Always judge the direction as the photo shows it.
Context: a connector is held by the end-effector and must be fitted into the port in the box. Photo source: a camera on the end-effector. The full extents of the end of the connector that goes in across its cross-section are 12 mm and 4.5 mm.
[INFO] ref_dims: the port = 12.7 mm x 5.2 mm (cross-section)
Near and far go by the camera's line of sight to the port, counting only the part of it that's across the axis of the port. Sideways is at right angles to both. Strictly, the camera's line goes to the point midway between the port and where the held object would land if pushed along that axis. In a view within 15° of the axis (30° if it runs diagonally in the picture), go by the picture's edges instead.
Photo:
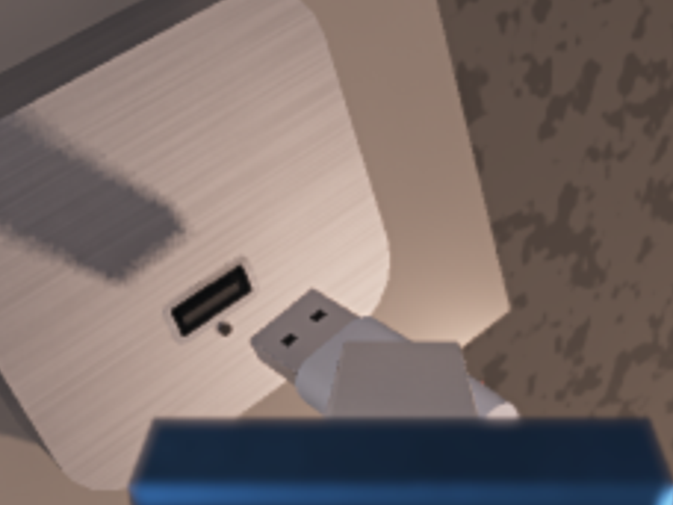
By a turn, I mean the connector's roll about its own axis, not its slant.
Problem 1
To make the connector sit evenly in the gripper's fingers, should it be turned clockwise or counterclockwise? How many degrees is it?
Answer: clockwise, 24°
